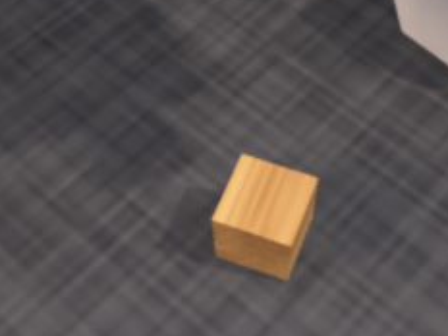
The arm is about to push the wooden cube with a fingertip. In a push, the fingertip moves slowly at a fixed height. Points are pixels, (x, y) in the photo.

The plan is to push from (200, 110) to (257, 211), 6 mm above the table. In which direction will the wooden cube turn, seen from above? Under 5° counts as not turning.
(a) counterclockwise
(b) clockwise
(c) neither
c

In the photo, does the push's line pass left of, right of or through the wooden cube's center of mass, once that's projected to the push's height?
Through it

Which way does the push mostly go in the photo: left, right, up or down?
down
